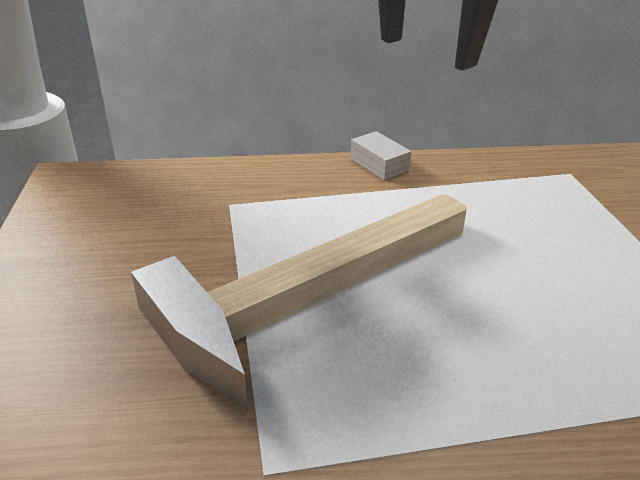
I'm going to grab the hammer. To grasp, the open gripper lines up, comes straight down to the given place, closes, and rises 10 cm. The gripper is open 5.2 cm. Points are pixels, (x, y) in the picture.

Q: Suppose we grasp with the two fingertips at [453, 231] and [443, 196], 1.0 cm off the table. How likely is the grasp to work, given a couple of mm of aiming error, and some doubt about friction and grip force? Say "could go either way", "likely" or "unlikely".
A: unlikely
